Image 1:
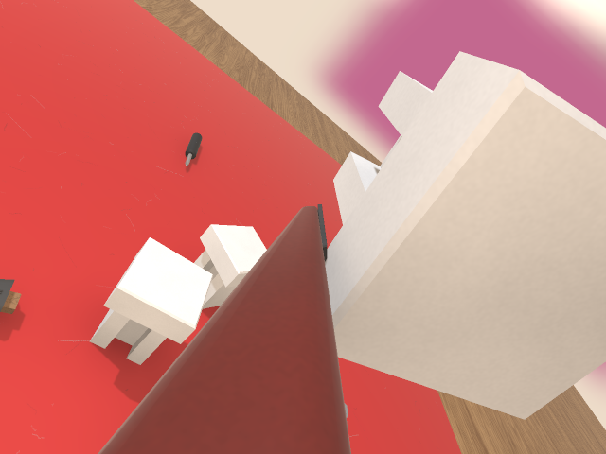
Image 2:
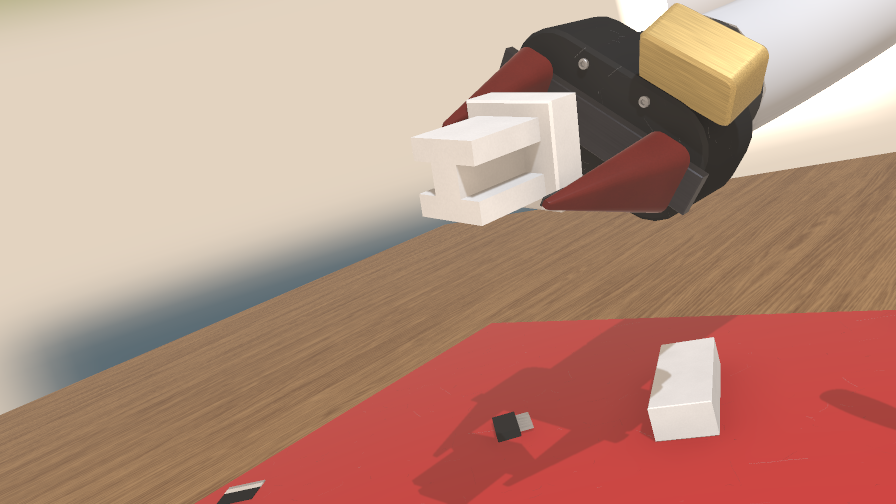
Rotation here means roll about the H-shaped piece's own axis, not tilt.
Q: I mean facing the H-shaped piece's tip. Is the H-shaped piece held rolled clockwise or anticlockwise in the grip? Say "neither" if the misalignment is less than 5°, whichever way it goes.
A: Anticlockwise

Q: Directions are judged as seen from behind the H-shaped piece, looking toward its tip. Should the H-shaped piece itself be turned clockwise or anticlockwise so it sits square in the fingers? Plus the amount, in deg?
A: Anticlockwise, 29.6°

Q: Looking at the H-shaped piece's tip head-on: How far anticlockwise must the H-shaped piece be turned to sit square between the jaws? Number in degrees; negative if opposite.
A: -29.6

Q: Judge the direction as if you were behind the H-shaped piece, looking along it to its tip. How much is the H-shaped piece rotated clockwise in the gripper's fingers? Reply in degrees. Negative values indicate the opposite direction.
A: 29.6
